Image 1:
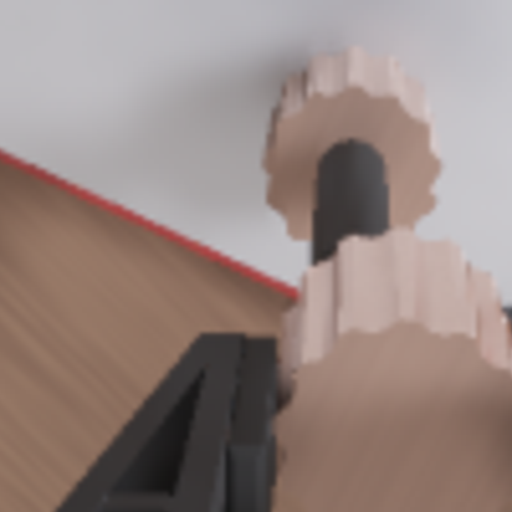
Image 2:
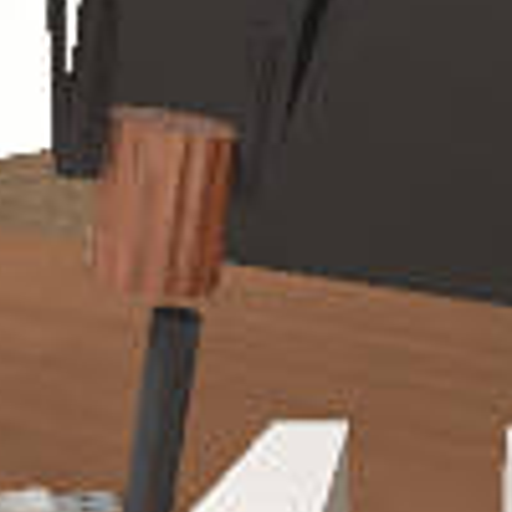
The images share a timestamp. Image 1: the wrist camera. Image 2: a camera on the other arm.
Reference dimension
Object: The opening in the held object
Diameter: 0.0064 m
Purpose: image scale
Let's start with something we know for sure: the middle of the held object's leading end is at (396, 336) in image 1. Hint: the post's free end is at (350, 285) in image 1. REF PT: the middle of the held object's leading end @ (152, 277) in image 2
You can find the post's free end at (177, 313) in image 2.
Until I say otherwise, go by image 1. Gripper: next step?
Shift the held object 3.1 mm left and 2.7 mm toward the camera. Then guide it straight on.
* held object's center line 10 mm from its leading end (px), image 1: (399, 389)
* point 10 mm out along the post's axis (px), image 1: (350, 331)
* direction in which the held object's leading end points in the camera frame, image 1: [0.02, -0.23, 0.97]
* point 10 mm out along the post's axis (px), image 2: (189, 232)
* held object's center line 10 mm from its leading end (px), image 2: (163, 195)
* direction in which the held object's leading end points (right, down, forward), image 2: [-0.19, 0.91, 0.37]
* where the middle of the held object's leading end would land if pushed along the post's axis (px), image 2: (148, 303)
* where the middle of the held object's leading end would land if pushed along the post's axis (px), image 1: (395, 321)
